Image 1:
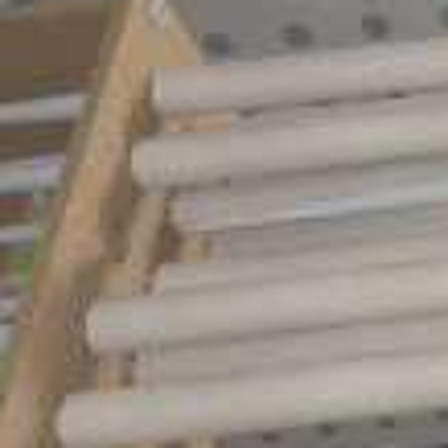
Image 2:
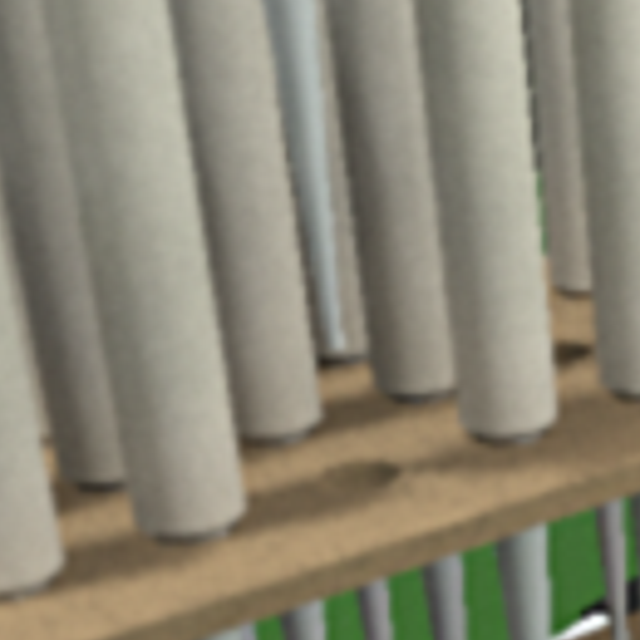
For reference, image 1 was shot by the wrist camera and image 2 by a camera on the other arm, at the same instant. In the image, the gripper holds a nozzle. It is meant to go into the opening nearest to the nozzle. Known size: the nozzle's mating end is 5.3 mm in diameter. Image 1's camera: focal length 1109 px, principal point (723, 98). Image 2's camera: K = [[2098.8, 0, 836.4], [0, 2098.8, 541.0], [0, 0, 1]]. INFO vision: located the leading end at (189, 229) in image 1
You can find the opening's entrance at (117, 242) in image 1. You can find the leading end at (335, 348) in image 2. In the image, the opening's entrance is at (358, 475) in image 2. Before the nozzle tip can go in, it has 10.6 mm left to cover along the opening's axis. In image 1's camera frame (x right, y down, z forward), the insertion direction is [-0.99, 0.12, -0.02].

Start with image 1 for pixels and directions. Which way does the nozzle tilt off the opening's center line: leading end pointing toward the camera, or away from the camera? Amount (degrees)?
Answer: away, 1°
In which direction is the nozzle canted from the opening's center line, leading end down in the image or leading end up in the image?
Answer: down
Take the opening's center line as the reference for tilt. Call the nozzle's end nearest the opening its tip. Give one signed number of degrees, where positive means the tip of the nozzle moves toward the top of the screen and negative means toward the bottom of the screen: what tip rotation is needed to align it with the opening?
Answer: 2
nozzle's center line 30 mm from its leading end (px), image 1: (391, 198)
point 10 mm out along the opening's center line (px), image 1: (185, 234)
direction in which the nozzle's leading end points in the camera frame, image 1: [-0.99, 0.15, -0.01]
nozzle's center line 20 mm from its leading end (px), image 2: (299, 84)
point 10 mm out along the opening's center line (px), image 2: (342, 353)
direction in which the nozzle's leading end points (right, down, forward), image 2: [0.02, 0.90, 0.44]
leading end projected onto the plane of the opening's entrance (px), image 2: (352, 478)
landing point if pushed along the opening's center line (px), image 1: (117, 238)
